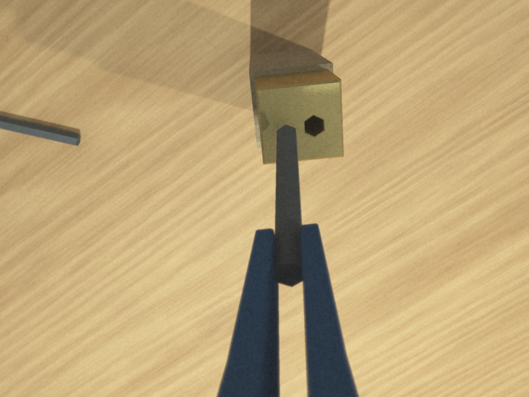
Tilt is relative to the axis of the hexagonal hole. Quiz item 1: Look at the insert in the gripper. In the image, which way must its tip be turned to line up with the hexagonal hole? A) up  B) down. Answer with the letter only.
B
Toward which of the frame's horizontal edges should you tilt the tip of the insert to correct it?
Toward the bottom edge
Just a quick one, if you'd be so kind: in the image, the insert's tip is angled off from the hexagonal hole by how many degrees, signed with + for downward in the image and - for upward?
-12.8°
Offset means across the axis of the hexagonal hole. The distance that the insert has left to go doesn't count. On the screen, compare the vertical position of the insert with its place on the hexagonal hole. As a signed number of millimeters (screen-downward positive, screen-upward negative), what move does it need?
-1.1 mm
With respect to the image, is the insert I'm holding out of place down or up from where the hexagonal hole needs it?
down
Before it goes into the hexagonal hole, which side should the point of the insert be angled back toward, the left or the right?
It should be angled back toward the left.
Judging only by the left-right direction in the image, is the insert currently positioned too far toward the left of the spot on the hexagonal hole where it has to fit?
Yes
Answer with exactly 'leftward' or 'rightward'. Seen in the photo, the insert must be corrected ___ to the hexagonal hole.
rightward
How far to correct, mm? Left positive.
-12.3 mm
